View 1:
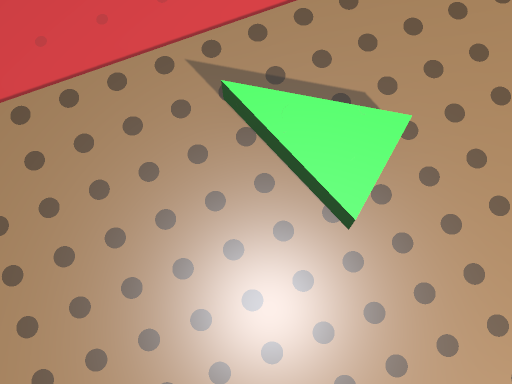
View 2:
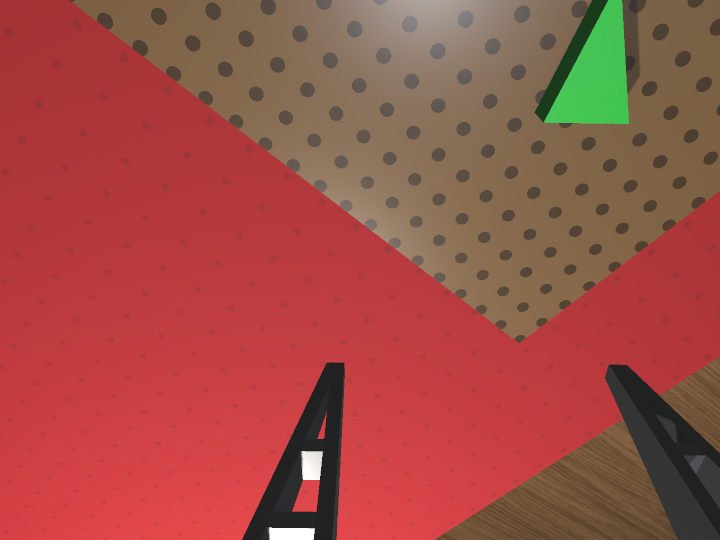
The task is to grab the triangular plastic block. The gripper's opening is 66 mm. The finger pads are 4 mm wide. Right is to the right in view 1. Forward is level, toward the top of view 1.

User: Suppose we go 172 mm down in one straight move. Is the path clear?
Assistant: Yes
